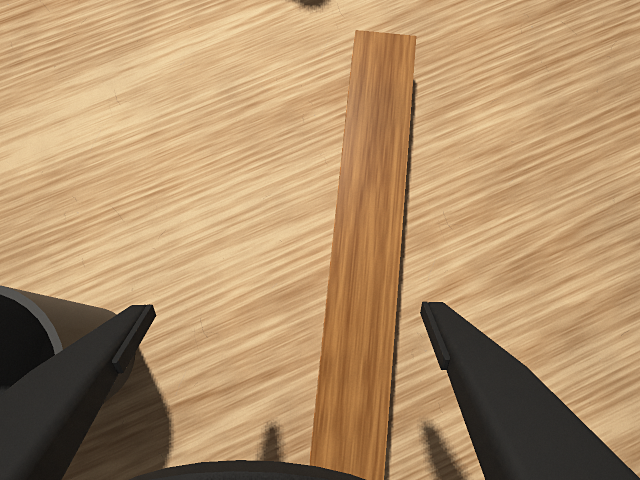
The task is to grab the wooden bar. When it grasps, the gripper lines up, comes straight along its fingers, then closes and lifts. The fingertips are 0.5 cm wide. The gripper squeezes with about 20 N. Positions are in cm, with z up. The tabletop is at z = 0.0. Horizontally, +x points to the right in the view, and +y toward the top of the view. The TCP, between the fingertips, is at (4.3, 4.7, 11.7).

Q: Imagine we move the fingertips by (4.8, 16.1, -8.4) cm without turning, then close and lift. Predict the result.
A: The fingers miss it, and close on air.

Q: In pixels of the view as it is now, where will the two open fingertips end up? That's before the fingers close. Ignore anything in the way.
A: (316, 39) and (447, 37)

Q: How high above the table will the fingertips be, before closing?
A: 3.3 cm

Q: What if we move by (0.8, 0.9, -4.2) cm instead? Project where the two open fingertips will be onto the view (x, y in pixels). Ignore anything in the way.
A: (222, 283) and (410, 281)

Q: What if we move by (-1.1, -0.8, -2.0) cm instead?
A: (150, 328) and (375, 326)
